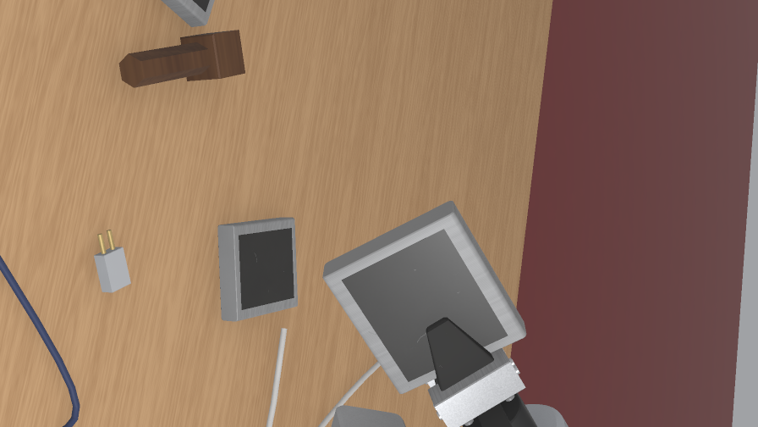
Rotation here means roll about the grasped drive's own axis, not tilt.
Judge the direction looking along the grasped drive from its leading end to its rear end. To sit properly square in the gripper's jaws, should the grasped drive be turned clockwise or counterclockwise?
counterclockwise

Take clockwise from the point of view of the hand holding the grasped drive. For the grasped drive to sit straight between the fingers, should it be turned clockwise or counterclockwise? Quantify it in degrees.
11 degrees clockwise
